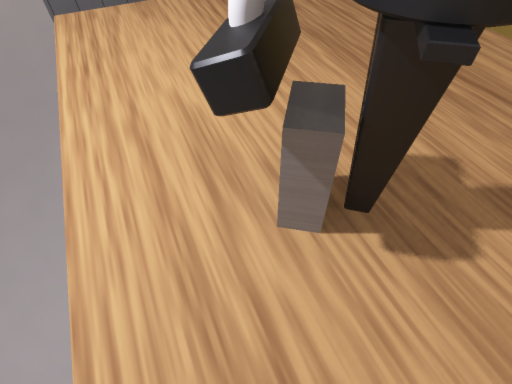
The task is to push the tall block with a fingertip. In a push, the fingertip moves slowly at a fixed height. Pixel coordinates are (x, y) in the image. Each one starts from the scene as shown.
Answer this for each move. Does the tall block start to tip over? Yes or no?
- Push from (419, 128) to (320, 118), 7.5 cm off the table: Yes
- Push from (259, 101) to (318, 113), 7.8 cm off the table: Yes
